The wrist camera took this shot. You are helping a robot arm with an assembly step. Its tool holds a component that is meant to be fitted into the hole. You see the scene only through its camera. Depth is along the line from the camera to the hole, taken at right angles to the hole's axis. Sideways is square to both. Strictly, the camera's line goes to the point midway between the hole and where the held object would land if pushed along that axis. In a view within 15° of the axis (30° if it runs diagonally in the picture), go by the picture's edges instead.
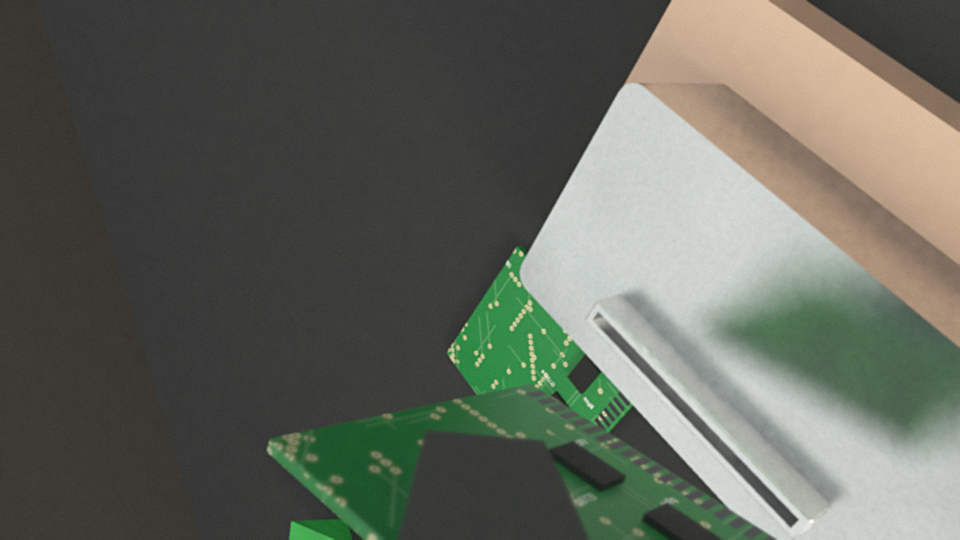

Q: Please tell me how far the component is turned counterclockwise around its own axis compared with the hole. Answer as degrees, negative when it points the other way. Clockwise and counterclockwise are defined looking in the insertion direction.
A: 18

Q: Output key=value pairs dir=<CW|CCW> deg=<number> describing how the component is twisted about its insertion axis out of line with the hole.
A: dir=CCW deg=18

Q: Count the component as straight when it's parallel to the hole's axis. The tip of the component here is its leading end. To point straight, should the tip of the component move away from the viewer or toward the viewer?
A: toward

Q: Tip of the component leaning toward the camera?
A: No

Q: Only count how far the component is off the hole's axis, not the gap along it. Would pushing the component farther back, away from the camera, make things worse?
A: No

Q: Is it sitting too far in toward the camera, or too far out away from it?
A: Too far in toward the camera

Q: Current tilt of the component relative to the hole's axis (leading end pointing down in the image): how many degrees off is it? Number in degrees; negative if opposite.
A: 3

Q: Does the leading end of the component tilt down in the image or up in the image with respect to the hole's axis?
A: Down

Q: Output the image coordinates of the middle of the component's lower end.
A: [646, 461]

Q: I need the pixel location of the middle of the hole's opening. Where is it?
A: [687, 412]

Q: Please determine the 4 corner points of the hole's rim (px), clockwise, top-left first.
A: [598, 311], [799, 519], [790, 528], [592, 320]

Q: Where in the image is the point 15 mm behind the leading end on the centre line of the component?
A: [583, 486]

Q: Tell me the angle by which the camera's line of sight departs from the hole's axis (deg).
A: 36°

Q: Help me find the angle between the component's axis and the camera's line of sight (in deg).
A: 32°

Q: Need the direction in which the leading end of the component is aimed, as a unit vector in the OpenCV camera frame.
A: [0.64, -0.02, 0.76]

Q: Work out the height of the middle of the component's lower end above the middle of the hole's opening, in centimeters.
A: 1.55 cm

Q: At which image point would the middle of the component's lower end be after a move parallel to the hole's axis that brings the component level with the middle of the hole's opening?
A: [707, 429]
